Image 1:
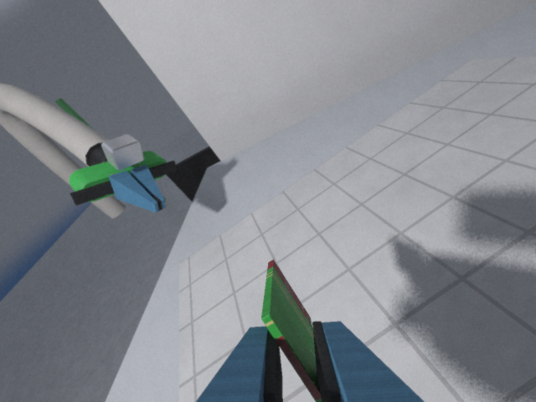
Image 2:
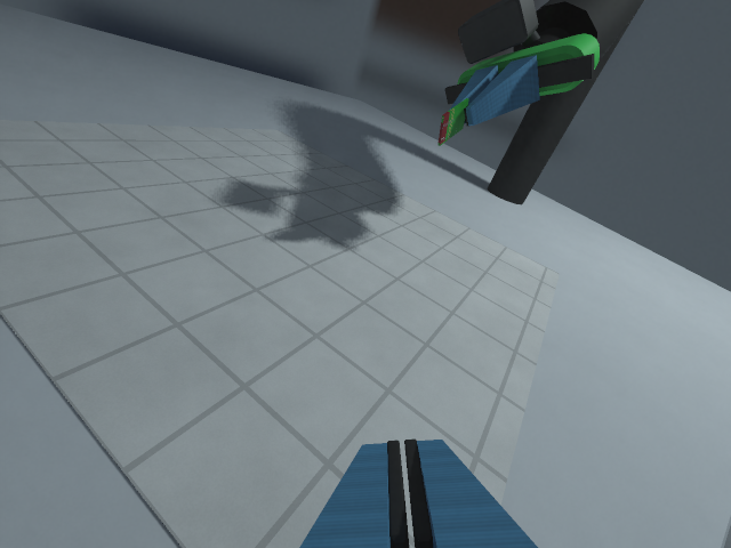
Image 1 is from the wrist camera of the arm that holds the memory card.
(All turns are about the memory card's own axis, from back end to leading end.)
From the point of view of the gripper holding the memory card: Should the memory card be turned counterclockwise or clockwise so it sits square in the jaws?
clockwise

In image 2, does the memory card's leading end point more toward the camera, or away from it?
toward
